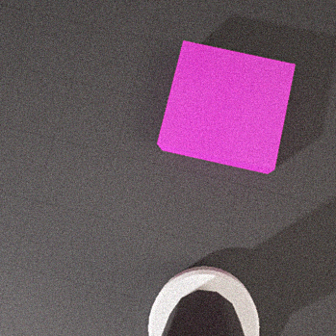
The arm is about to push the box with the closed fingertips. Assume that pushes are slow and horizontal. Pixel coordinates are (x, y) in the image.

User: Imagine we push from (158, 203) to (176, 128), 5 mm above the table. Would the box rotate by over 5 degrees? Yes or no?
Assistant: Yes
